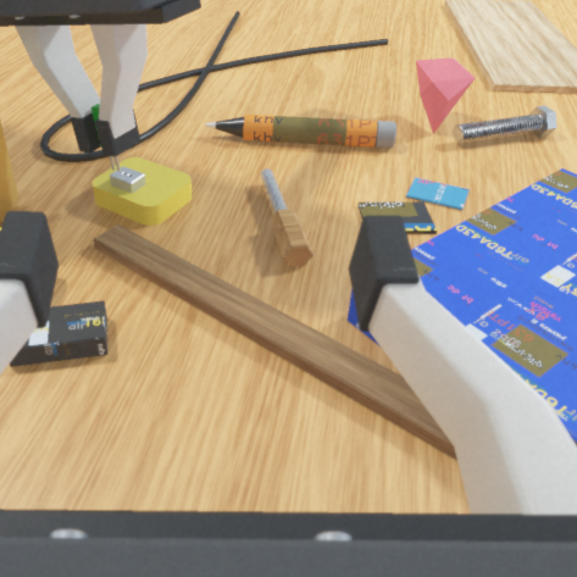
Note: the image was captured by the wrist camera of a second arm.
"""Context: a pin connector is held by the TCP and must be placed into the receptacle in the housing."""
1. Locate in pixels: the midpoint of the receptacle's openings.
(127, 174)

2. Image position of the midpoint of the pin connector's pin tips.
(116, 170)

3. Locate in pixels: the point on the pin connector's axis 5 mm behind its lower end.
(114, 160)

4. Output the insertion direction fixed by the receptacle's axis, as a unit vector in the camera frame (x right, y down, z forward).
[0.03, 0.81, 0.58]

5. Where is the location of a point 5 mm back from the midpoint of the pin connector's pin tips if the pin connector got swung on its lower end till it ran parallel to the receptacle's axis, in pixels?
(115, 161)

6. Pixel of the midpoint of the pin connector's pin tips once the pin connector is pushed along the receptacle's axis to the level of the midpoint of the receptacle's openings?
(117, 176)

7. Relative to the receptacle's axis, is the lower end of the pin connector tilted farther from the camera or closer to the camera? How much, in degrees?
Unclear from this view: probably between 26° closer and 9° farther. A closer look or another angle would help.

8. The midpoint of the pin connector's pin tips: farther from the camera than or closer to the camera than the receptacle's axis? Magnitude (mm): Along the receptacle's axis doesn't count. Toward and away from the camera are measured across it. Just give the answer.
Closer, 1.1 mm

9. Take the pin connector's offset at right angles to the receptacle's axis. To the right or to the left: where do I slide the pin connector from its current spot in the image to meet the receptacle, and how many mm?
To the right, 4.8 mm

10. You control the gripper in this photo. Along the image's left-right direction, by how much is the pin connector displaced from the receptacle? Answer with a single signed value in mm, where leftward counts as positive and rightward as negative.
+4.8 mm

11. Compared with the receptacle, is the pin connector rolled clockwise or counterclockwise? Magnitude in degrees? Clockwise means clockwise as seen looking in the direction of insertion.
Can't tell exactly from this view: probably between 52° clockwise and 7° counterclockwise. A closer look or another angle would help.

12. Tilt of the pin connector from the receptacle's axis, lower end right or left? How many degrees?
Right, 7°
